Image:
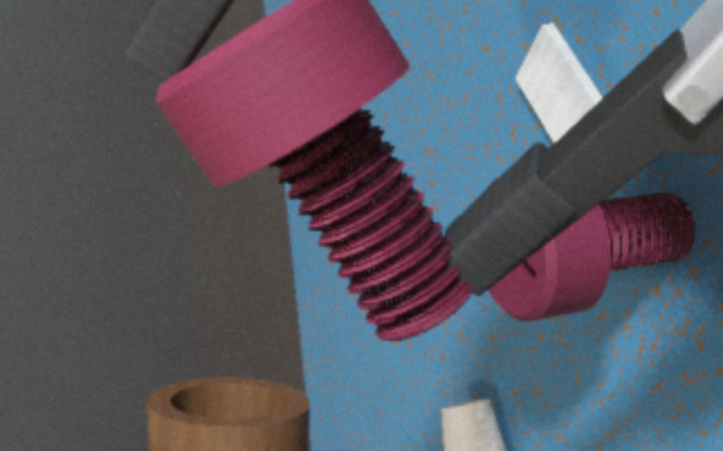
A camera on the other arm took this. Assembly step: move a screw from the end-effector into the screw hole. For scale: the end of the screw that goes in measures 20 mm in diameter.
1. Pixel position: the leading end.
(426, 310)
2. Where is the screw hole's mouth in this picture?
(228, 400)
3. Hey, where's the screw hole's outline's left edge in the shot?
(170, 398)
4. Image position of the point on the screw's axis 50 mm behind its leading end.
(270, 63)
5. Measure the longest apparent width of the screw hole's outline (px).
117 px
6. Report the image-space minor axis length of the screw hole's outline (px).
36 px
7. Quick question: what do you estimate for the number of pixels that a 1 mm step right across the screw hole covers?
5.7
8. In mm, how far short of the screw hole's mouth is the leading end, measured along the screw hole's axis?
16.0 mm
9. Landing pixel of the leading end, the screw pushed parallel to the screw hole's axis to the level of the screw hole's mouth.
(420, 398)
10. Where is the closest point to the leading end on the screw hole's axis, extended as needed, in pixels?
(229, 309)
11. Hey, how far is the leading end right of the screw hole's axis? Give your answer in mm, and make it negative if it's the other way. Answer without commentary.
33.7
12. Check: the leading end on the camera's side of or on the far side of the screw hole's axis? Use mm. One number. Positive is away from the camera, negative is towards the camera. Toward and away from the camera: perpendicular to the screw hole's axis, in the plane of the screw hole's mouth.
5.8
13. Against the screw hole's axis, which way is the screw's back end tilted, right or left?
left
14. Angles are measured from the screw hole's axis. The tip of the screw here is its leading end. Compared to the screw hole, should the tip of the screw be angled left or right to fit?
Left.
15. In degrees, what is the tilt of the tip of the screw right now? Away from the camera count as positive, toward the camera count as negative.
+7°
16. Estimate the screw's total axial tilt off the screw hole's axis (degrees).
34°
